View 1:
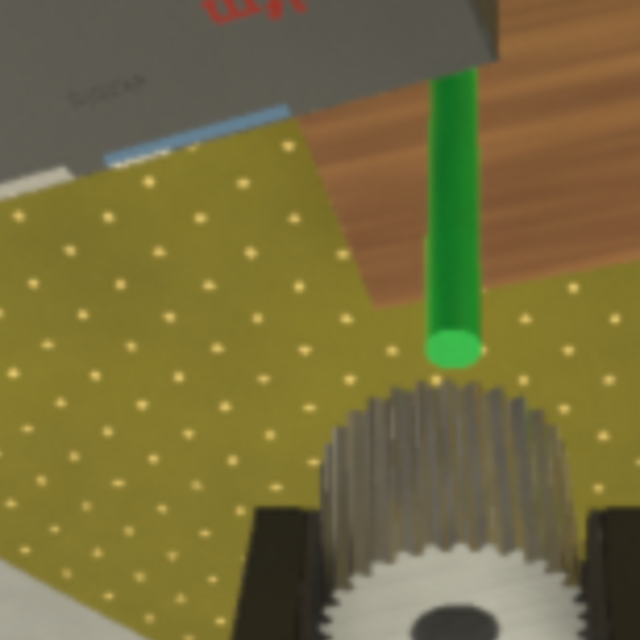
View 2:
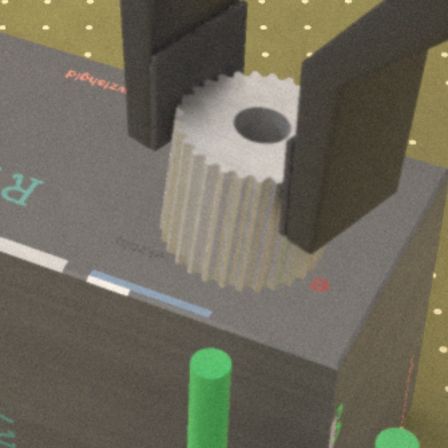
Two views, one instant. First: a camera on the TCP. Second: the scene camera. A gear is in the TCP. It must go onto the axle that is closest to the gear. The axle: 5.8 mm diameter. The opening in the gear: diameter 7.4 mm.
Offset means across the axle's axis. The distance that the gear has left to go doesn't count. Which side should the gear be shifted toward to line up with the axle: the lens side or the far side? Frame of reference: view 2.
the lens side
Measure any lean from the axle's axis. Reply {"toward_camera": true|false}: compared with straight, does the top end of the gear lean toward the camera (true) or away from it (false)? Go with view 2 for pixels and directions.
{"toward_camera": false}
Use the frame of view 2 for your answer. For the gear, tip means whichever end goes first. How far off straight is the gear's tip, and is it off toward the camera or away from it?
2°, toward the camera
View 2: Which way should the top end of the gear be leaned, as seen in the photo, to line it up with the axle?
Left
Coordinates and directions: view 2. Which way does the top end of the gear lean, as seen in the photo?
Right
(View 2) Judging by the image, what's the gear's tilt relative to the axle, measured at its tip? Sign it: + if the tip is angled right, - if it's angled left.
-5°
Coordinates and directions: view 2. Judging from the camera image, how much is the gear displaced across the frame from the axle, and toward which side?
3.3 mm toward the right
